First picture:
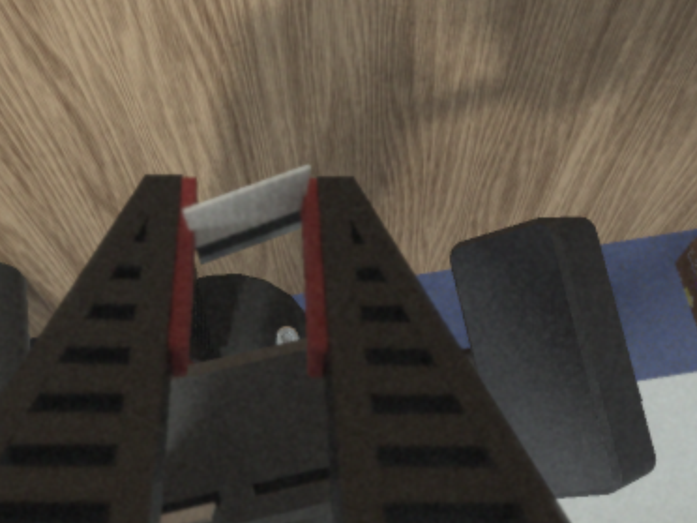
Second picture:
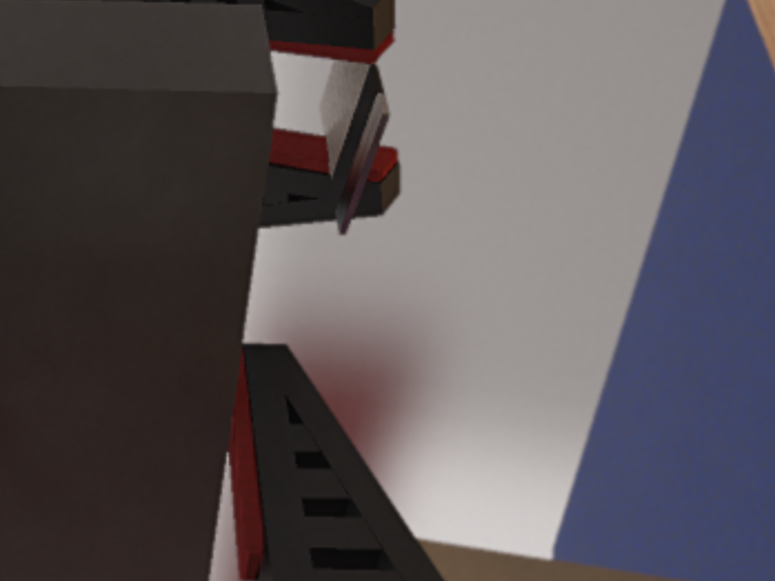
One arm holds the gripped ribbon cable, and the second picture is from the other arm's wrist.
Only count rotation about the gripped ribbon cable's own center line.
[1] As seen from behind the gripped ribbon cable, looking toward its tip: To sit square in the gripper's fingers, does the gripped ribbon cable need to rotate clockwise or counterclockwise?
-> clockwise
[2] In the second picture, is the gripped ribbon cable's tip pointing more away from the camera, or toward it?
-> toward
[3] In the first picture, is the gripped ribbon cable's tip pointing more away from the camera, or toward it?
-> away
